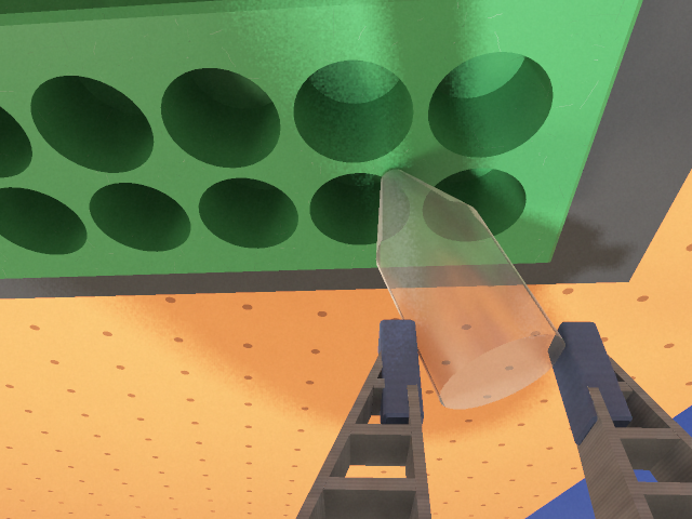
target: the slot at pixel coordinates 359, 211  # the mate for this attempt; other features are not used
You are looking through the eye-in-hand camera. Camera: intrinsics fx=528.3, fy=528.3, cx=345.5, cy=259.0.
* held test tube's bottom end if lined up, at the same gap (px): (359, 214)
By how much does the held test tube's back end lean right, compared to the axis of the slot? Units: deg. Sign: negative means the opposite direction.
19
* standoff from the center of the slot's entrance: 0.12 cm
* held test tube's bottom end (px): (392, 179)
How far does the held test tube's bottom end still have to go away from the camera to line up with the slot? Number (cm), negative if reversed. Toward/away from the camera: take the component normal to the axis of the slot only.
1.23
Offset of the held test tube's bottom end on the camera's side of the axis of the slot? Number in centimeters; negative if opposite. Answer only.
1.23
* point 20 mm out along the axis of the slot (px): (359, 268)
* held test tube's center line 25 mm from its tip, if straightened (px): (397, 253)
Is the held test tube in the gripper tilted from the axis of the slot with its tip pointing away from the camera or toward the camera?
toward
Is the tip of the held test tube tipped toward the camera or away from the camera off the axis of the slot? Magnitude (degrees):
2 deg toward
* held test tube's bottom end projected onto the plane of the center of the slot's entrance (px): (392, 175)
